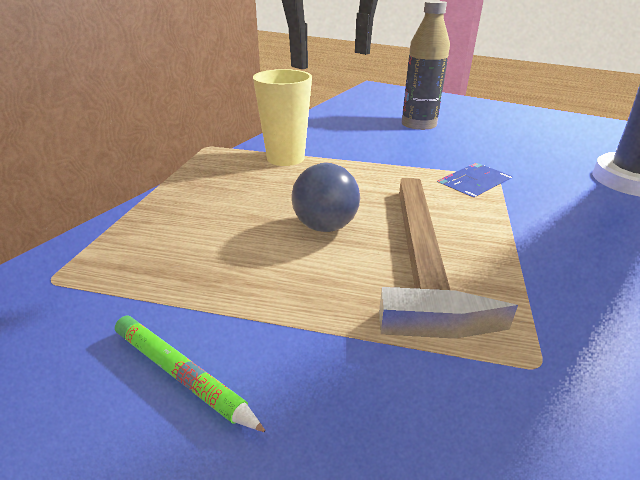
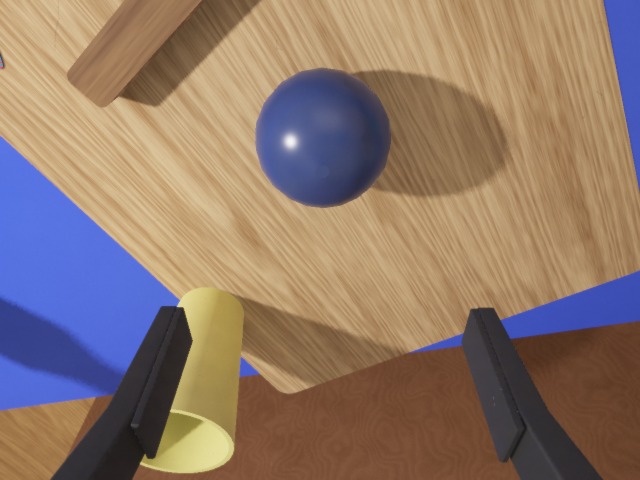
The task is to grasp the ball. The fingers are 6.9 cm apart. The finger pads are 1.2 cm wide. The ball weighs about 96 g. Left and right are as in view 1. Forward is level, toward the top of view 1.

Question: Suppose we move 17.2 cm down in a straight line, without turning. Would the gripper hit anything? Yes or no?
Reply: Yes
